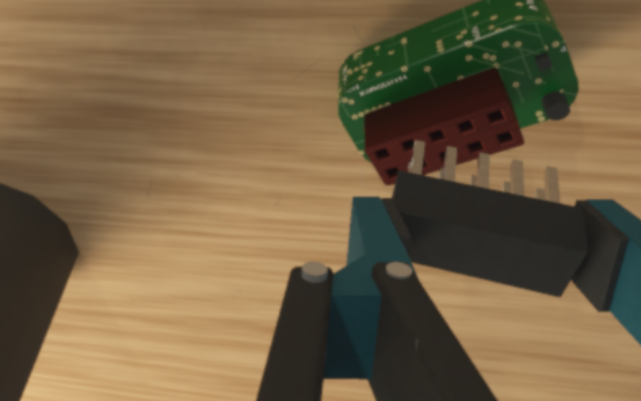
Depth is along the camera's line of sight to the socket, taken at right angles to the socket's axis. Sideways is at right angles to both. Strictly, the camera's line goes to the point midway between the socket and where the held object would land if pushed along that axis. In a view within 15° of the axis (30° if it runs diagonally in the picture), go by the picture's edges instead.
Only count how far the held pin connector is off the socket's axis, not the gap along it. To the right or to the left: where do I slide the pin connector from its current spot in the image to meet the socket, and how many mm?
To the left, 8.2 mm
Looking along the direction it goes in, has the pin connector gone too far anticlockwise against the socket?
No
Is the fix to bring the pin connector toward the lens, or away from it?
Away from the lens, 2.1 mm.
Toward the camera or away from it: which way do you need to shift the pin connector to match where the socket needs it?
Away
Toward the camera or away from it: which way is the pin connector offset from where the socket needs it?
Toward
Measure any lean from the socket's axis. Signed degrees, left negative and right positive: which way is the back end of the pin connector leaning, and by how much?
-9°
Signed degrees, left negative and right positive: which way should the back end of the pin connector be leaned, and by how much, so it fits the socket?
+9°
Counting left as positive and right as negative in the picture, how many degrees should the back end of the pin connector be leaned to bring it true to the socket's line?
-9°
